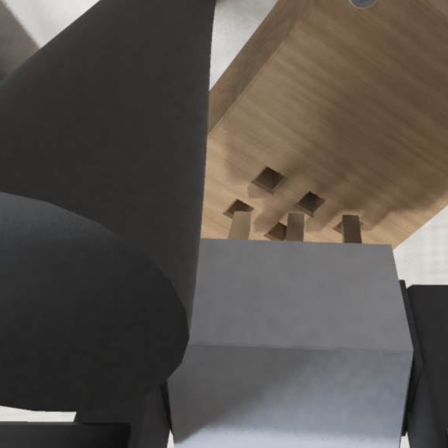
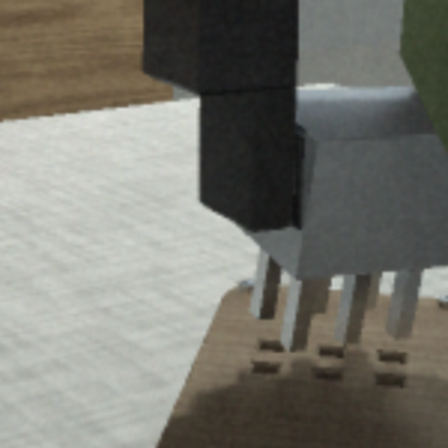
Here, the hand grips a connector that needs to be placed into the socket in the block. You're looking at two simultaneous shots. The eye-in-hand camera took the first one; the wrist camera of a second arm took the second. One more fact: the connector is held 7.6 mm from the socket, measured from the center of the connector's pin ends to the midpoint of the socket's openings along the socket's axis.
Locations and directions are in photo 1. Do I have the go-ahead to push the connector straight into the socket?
No. Tilt the connector's back end 2 deg to the right and 11 deg away from the viewer, pivoting on its tip. Roll it 37 deg clockwise, as seen from its back end. Then slide it straight in.
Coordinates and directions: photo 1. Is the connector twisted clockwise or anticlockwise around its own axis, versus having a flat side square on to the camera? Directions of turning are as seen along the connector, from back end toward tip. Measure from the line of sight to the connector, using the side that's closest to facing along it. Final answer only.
anticlockwise
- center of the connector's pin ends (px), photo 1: (295, 242)
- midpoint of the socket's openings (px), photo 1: (295, 219)
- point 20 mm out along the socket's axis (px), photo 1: (296, 284)
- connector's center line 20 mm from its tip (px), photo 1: (292, 300)
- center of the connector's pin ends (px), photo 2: (329, 324)
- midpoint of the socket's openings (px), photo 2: (328, 362)
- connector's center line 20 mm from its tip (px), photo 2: (346, 231)
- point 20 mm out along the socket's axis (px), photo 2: (330, 263)
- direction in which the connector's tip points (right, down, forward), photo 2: [-0.12, 0.97, 0.23]
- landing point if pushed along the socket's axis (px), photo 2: (328, 362)
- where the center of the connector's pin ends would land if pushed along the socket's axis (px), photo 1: (295, 219)
